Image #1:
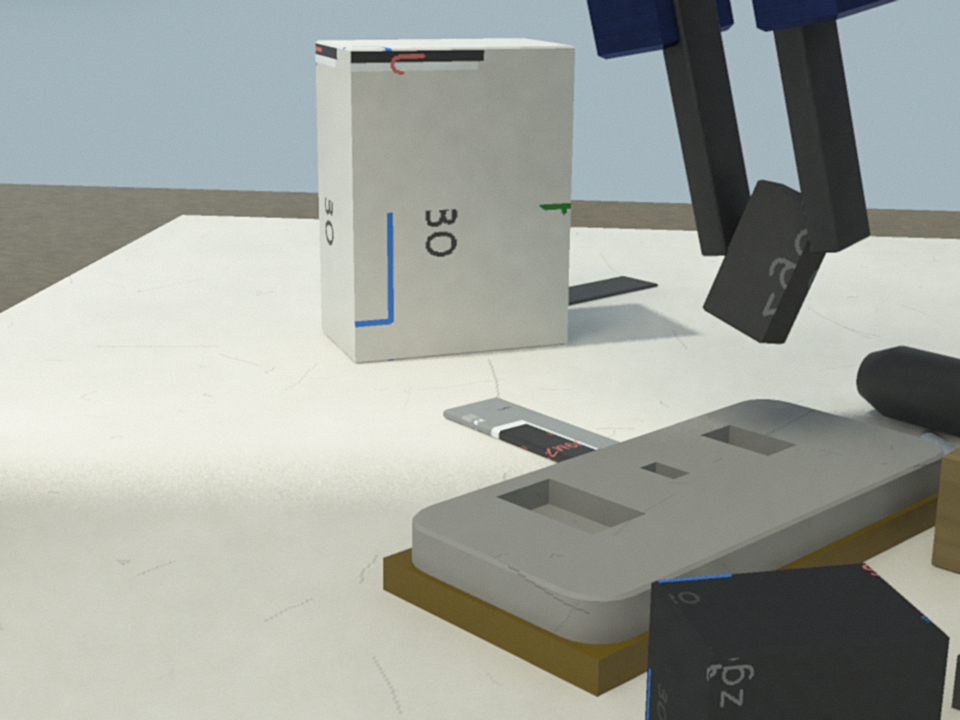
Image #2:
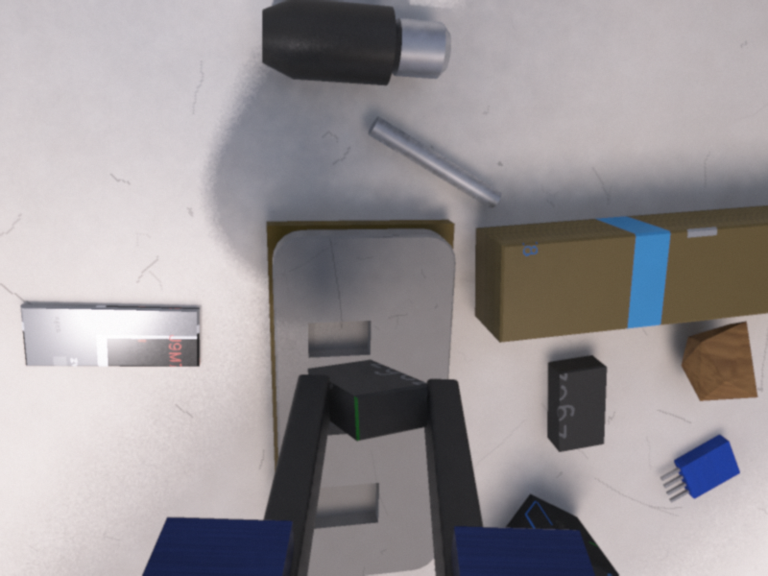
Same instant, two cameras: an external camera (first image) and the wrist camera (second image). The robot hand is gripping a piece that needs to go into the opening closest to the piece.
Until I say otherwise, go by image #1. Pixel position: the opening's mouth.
(748, 439)

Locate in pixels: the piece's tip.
(742, 327)

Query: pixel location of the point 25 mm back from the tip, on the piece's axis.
(795, 208)

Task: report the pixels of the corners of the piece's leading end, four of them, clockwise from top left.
(704, 310), (725, 312), (780, 344), (759, 343)

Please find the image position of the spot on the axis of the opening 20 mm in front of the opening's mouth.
(754, 341)

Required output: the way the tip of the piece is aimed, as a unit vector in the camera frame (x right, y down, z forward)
[-0.35, 0.89, 0.30]

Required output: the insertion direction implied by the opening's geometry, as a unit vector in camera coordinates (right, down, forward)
[-0.01, 0.96, 0.27]

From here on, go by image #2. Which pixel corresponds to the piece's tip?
(340, 381)

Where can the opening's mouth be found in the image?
(339, 339)

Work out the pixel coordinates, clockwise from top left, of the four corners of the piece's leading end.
(309, 370), (367, 361), (369, 393), (311, 402)

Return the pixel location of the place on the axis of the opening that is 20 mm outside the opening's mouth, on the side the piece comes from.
(349, 372)

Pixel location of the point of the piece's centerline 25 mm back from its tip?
(388, 408)

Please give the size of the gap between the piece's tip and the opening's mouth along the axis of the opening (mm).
22.5 mm

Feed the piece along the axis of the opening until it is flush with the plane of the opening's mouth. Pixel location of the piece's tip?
(330, 343)

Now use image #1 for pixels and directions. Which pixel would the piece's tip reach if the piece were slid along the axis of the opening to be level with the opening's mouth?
(735, 438)

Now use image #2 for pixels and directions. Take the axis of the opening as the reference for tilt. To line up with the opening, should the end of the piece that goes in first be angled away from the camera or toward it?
toward

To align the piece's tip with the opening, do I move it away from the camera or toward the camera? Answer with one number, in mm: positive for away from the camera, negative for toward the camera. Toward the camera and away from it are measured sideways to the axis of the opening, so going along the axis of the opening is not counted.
-0.5

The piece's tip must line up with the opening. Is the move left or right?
right

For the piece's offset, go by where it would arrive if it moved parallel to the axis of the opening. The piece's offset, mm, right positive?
-2.5 mm

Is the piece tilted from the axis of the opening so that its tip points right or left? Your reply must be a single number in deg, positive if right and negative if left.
-18

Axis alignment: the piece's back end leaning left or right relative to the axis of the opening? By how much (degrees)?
right, 18 deg

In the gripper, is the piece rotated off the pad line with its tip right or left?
left
